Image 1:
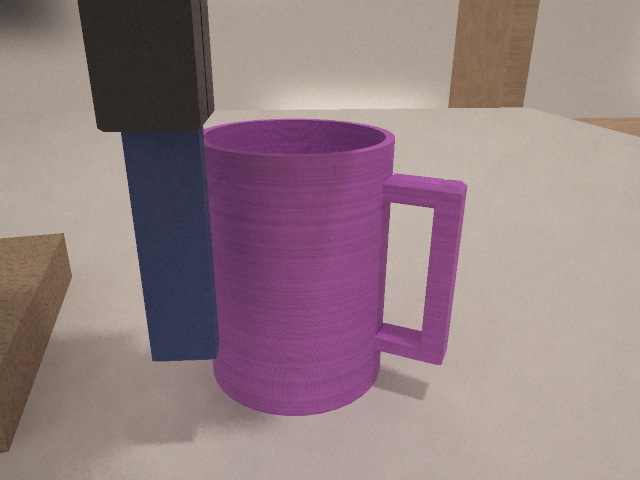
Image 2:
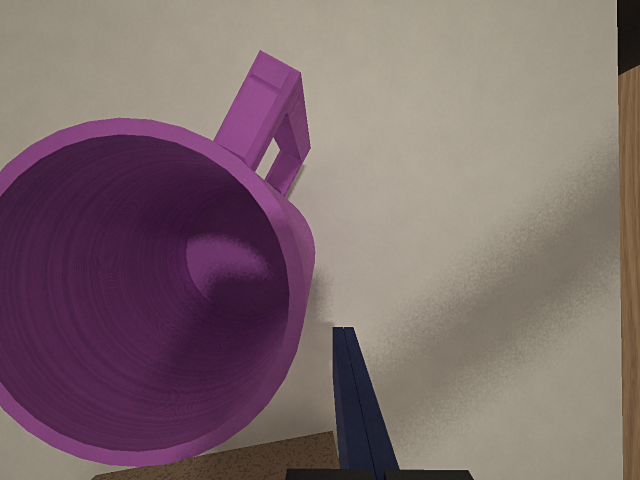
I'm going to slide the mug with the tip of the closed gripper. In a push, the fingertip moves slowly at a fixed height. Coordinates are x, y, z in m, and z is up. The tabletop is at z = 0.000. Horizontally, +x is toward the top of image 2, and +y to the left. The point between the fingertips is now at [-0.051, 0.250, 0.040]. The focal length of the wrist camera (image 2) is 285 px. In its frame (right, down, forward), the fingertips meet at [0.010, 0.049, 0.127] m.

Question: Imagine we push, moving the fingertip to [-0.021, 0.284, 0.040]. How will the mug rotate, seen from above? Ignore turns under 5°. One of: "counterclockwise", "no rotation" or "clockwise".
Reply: no rotation

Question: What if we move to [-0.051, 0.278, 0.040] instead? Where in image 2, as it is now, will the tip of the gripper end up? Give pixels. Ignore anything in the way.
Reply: [279, 348]

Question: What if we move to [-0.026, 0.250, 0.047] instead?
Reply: [344, 299]

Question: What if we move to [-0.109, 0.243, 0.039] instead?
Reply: [357, 472]

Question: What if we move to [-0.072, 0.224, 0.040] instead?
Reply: [400, 396]
